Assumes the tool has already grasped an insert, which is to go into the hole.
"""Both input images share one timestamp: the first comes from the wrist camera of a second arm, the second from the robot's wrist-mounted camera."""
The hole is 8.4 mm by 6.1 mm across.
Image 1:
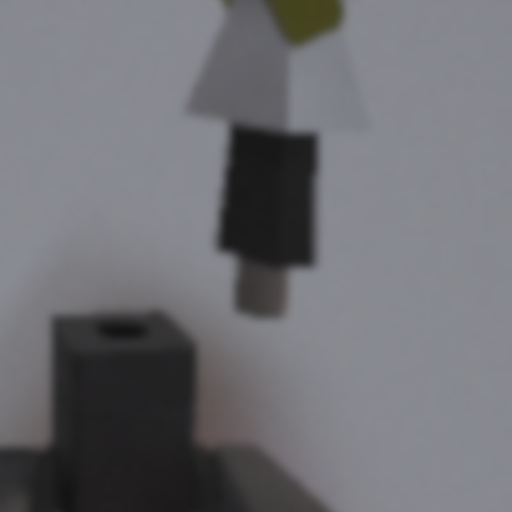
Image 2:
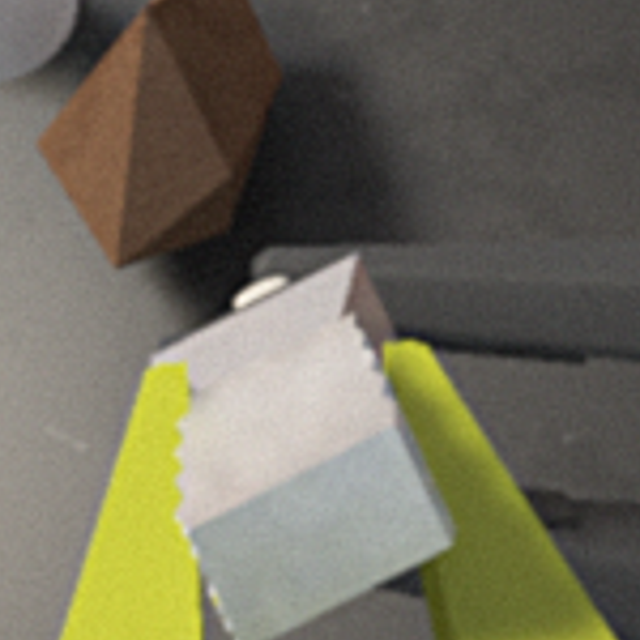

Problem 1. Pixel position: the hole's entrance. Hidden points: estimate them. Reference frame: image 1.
(121, 330)
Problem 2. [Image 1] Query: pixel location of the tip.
(259, 313)
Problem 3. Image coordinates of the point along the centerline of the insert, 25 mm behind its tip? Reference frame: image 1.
(275, 95)
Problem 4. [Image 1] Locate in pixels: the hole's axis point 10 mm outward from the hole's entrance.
(122, 246)
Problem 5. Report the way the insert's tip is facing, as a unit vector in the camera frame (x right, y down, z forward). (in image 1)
[-0.04, 0.96, 0.26]
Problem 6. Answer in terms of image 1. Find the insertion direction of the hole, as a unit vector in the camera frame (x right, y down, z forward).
[-0.01, 0.96, 0.30]
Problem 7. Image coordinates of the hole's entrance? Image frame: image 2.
(251, 460)
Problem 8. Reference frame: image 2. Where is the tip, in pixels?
(268, 307)
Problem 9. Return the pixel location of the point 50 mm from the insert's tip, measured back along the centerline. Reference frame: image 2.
(302, 464)
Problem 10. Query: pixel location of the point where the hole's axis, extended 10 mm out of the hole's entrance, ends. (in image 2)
(258, 497)
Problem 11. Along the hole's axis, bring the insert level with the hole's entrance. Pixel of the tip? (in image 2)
(266, 301)
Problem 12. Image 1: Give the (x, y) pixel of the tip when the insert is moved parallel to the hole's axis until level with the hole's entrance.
(258, 332)
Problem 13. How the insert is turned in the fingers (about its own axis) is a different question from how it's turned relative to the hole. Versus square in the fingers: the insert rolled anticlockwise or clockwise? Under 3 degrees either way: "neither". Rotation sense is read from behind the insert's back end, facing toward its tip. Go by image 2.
anticlockwise
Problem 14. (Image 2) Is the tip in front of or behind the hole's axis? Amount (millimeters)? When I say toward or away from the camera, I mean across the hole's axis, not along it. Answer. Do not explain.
in front, 15.1 mm
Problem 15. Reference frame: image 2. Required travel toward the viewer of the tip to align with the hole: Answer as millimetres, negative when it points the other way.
-15.1
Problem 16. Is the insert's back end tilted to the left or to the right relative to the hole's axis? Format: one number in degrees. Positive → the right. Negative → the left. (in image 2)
-1.3
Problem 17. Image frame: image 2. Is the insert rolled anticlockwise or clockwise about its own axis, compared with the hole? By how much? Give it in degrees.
anticlockwise, 17.3 degrees
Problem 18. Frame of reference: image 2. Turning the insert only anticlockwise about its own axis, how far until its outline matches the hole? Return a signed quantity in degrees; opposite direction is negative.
-17.3
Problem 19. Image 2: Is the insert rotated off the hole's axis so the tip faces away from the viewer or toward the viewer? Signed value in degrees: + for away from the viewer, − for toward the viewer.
2.5
